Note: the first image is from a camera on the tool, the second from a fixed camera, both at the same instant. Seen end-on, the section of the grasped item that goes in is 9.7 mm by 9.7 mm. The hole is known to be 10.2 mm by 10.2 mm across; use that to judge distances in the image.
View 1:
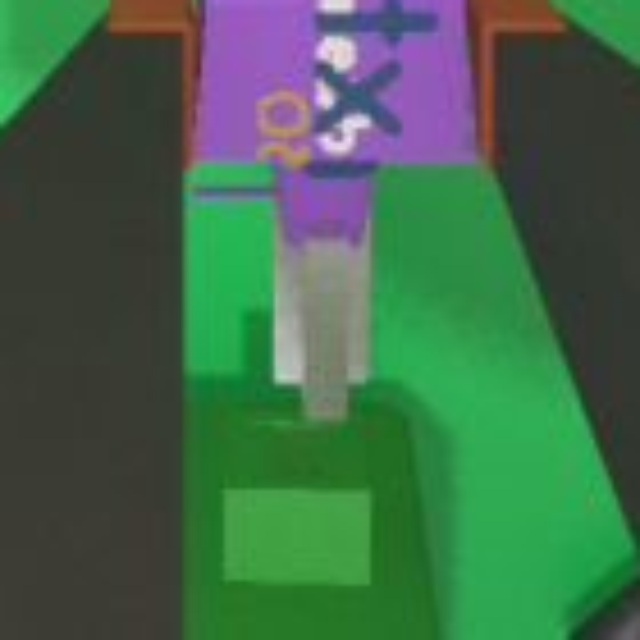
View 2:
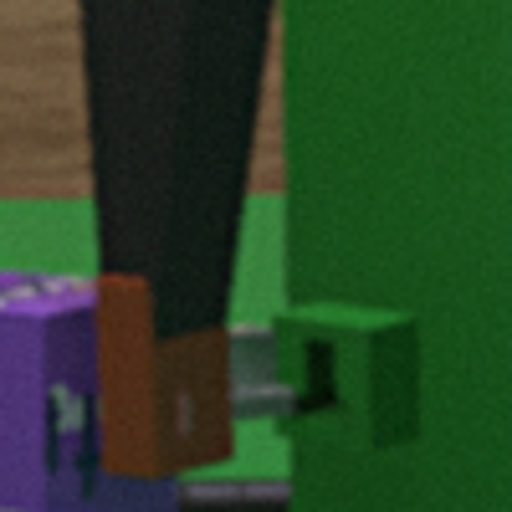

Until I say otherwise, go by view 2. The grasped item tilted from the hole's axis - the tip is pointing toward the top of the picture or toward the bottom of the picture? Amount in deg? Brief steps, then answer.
Tip at [262, 368]
30 mm back along its center line: [89, 390]
If it were straight, that would be at [90, 412]
The difference has a component of 21.1 px toward the top of the picture
At about 9.0 px/mm, that's 21.1 / 9.0 = 2.3 mm
Its back end leans asin(2.3 / 30) = 4° that way, so its tip points toward the bottom of the picture
Final answer: 4 degrees down
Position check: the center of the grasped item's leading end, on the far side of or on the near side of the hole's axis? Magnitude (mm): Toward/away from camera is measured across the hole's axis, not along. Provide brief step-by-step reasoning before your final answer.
View 2: tip at [262, 368], hole at [321, 382]
View 1: tip at [322, 392], hole at [295, 448]
Let g be the gap along the axis, d the offset away from view 2's camera, and s the offset downward in view 2
s ≈ -3.3 mm
In view 2 it looks 6.1 mm out along the axis: 0.66 g + 0.75 d = 6.1
In view 1 it looks 2.8 mm across the axis (right is positive): 0.94 d - 0.33 s = 2.8
Solving: g = 7.2 mm, d = 1.8 mm
Final answer: 1.8 mm to the far side
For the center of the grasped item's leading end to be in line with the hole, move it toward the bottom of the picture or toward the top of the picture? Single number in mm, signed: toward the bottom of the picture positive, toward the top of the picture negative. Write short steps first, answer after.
Tip at [262, 368], hole at [321, 382]
Gap along the axis ≈ 7.3 mm
Pushed straight in, it lands at [302, 358]
Its miss has a component of 28.5 px toward the top of the picture
Scale that way ≈ 8.62 px/mm
Offset = 28.5 / 8.62 = 3.3 mm
Final answer: 3.3
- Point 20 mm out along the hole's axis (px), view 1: [295, 255]
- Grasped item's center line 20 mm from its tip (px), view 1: [324, 203]
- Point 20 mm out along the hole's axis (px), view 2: [209, 411]
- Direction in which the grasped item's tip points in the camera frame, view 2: [0.69, 0.01, 0.72]
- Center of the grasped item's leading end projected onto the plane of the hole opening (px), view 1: [322, 463]
